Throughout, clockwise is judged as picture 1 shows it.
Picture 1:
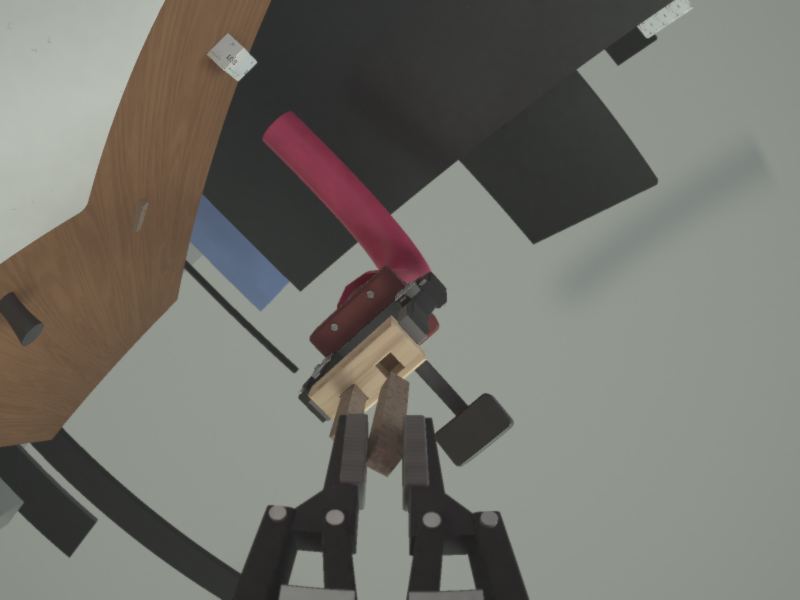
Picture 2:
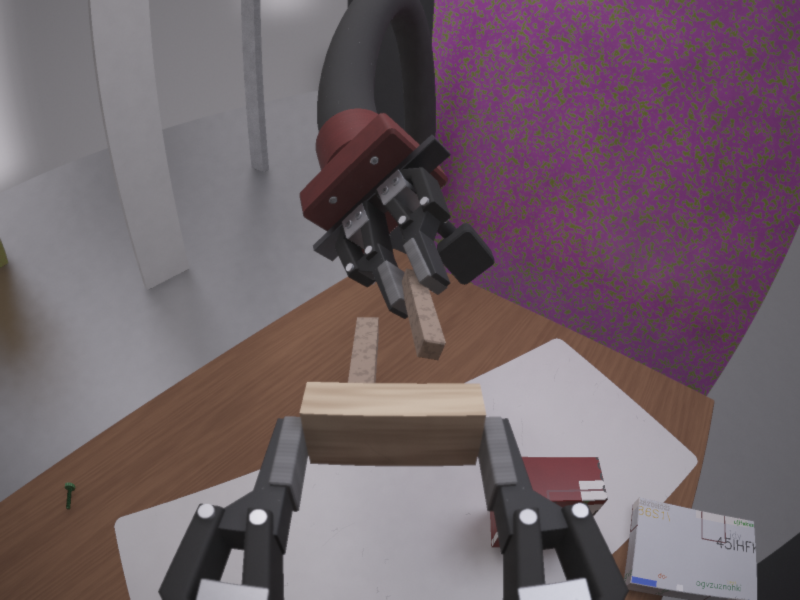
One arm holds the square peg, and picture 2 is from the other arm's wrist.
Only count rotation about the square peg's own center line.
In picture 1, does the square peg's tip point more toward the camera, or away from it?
Away

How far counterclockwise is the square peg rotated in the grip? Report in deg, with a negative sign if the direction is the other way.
-29

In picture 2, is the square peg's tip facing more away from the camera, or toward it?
Toward

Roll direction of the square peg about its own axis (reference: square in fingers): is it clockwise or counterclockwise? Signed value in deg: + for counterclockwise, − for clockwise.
-29
